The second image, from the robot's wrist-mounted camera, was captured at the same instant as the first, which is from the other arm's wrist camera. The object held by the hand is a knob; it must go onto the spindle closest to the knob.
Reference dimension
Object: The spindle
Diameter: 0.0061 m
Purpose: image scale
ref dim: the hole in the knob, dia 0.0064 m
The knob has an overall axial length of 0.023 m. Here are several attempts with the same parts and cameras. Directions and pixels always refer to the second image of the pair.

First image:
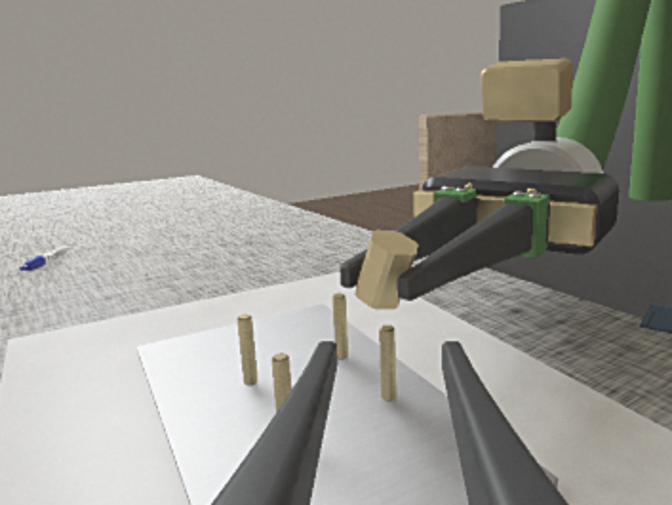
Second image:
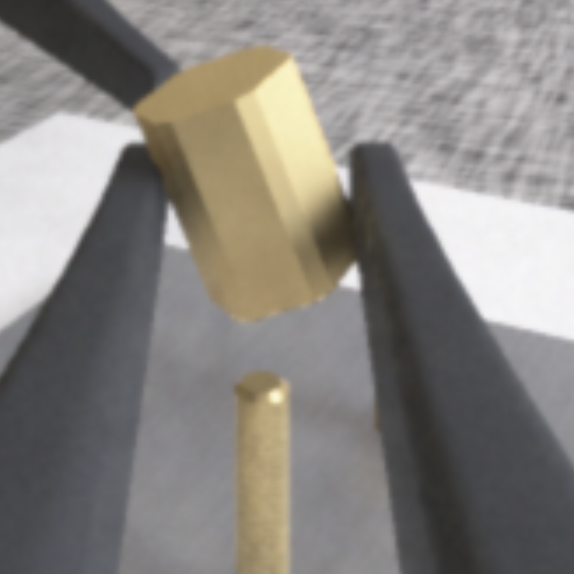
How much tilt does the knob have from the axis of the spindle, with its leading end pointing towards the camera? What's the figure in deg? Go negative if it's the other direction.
0
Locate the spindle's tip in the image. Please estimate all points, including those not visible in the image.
[261, 382]

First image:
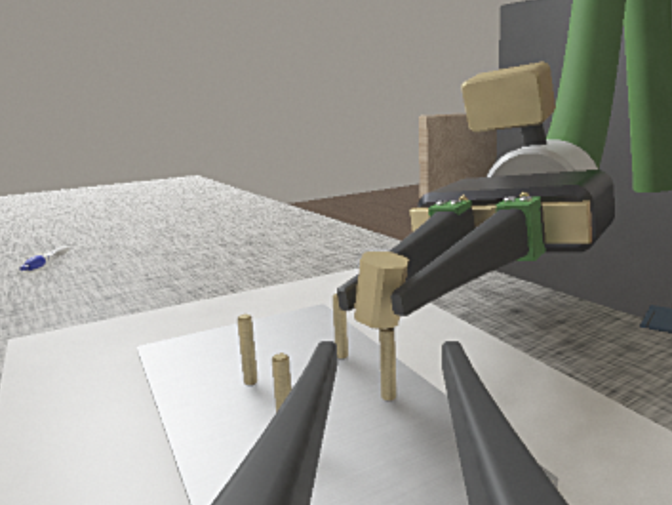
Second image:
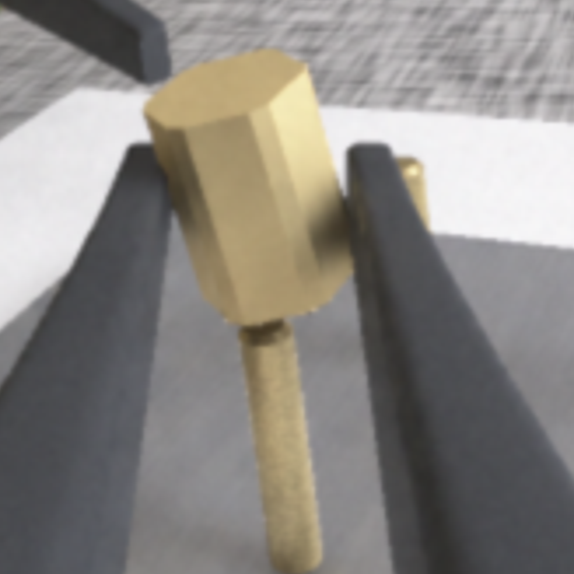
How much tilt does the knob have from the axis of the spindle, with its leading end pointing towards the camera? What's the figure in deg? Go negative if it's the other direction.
-1
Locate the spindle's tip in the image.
[264, 324]

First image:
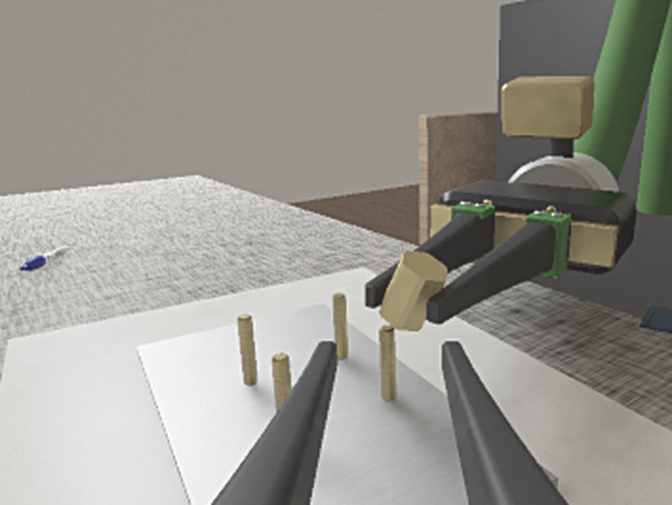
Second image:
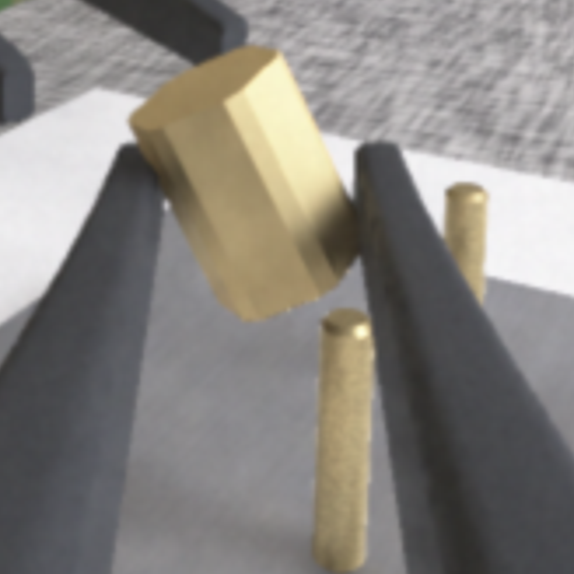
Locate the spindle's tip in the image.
[347, 317]

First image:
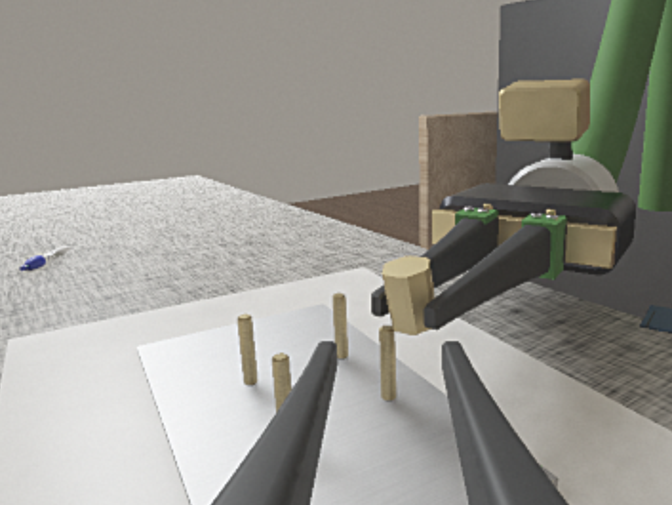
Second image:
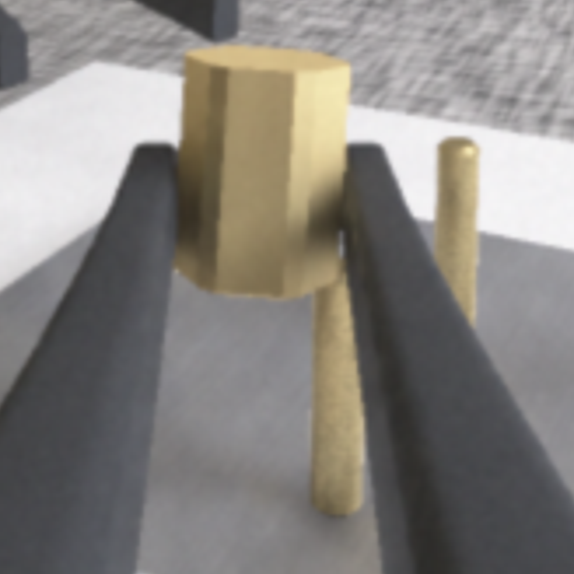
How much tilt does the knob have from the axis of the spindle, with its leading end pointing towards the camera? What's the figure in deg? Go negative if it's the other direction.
10
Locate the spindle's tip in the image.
[338, 266]
